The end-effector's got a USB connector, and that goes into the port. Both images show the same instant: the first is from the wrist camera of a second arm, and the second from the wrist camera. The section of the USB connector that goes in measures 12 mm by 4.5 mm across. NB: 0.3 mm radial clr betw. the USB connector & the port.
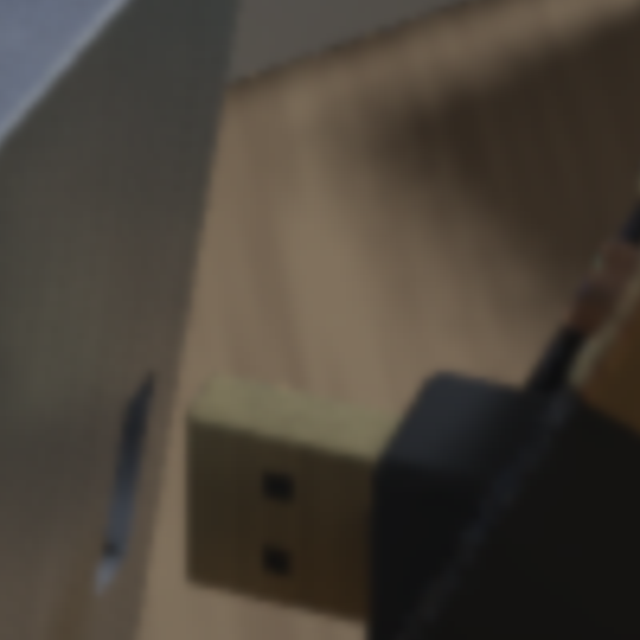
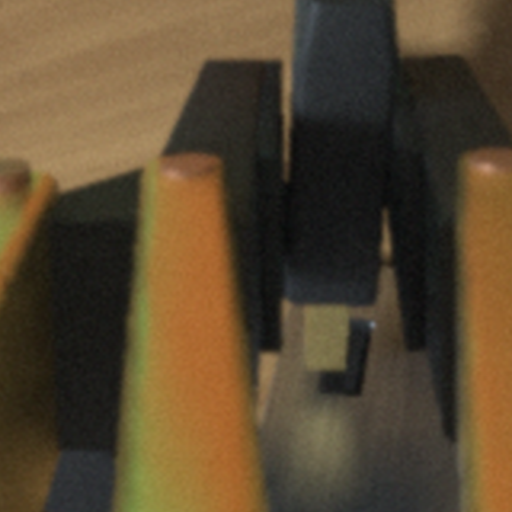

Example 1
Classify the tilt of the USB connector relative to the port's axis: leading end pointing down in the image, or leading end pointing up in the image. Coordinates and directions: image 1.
Down
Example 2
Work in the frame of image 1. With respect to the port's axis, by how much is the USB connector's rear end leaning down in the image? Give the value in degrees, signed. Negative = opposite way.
-3
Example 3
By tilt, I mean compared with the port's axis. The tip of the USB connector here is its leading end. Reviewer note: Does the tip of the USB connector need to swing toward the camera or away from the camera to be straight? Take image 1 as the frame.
The tip needs to swing 5° toward the camera.
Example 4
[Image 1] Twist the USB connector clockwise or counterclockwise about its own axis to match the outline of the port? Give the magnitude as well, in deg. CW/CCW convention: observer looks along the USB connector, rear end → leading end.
9 degrees clockwise
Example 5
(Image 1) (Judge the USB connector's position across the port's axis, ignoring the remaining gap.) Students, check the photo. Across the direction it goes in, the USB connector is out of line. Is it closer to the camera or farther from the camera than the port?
Farther
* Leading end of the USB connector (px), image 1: [197, 479]
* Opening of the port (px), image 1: [126, 482]
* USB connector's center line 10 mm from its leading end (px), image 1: [364, 517]
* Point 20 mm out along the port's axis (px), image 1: [462, 581]
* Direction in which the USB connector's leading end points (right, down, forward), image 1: [-0.89, -0.27, 0.37]
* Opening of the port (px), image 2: [346, 355]
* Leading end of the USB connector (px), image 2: [324, 329]
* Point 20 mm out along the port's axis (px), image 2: [352, 218]
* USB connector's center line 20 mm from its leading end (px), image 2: [333, 202]
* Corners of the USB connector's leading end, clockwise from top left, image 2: [305, 289], [342, 290], [345, 371], [305, 370]
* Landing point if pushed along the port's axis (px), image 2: [323, 351]
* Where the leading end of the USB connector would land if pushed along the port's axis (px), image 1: [142, 462]
